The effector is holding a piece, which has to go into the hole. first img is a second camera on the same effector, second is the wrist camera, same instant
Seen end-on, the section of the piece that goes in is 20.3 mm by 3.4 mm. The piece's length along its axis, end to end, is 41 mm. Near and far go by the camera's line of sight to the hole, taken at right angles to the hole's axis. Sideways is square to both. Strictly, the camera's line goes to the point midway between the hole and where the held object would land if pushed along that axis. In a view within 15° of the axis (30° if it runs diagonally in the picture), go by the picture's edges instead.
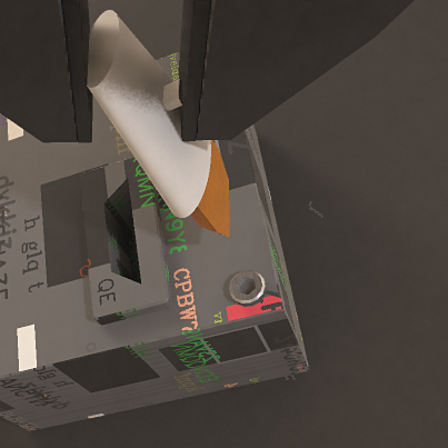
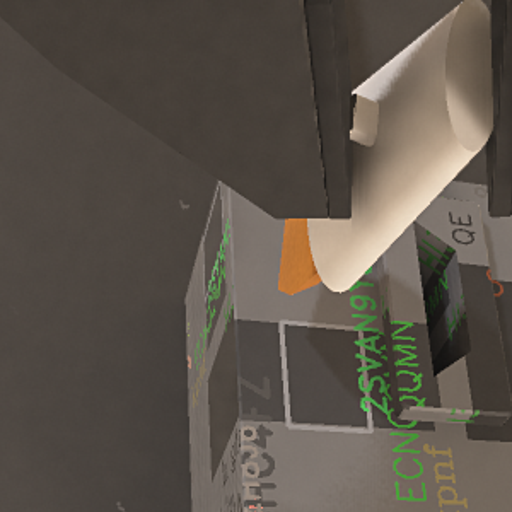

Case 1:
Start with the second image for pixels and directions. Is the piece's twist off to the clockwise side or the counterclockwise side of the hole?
clockwise

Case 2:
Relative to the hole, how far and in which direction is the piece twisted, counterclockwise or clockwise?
It's twisted 6° clockwise.

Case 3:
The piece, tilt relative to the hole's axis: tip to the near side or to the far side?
far side

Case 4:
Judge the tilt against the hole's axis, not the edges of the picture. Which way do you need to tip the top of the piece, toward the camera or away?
away
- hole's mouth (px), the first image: [120, 232]
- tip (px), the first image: [223, 210]
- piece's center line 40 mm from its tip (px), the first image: [106, 54]
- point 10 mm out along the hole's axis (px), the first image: [102, 208]
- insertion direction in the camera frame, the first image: [0.35, 0.36, 0.86]
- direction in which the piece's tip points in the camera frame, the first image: [0.54, 0.48, 0.69]
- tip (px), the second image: [291, 243]
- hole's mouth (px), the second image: [443, 297]
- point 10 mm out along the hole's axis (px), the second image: [470, 253]
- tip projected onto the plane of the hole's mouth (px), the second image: [285, 258]
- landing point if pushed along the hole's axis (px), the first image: [227, 218]

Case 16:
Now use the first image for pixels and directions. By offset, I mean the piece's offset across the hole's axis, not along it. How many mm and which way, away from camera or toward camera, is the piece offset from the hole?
10 mm toward the camera.

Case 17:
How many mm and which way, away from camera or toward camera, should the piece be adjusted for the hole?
10 mm away from the camera.
